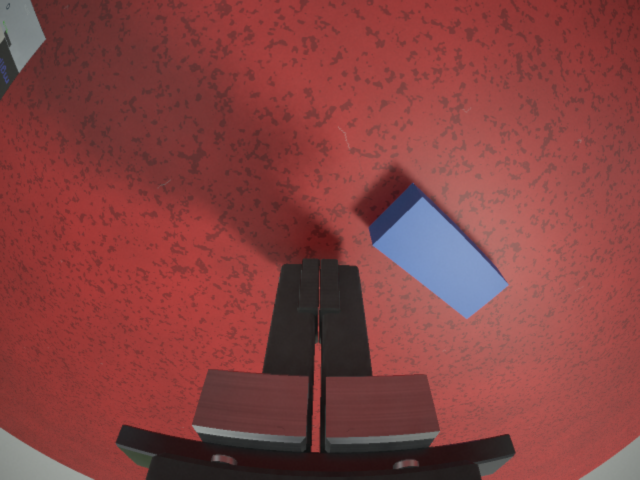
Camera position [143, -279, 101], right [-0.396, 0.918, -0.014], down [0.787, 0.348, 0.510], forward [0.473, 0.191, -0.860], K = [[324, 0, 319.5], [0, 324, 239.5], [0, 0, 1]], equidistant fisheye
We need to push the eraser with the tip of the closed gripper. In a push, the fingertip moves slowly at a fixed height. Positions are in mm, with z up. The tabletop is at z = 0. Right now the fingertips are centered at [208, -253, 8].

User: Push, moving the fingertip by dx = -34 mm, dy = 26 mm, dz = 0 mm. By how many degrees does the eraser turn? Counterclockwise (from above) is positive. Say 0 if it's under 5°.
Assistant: -45
